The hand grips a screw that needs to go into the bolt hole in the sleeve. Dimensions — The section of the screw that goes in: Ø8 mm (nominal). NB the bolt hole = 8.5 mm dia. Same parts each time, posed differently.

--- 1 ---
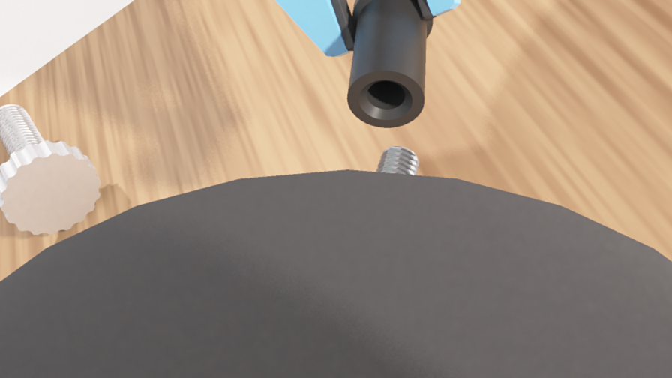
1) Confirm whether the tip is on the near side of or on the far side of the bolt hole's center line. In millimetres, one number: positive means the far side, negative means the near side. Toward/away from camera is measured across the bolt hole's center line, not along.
-0.2
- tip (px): x=400, y=159
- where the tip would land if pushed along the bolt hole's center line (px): x=403, y=100

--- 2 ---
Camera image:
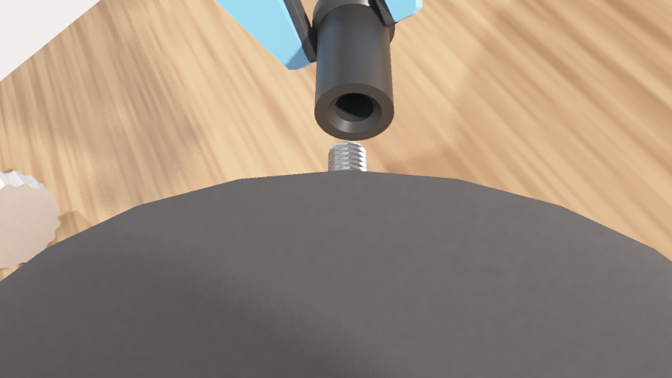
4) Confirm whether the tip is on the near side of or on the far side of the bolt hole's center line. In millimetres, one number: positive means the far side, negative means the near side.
0.6
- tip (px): x=347, y=153
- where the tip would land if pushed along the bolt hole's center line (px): x=347, y=115

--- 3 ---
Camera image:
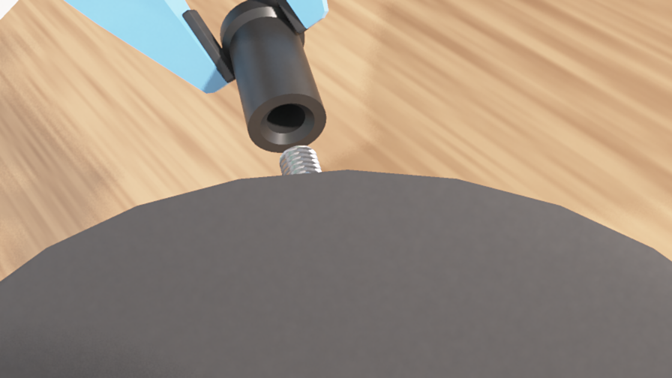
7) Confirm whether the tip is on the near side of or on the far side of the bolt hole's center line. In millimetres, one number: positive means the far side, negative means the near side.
0.0
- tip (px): x=297, y=158
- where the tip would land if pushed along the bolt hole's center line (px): x=287, y=124
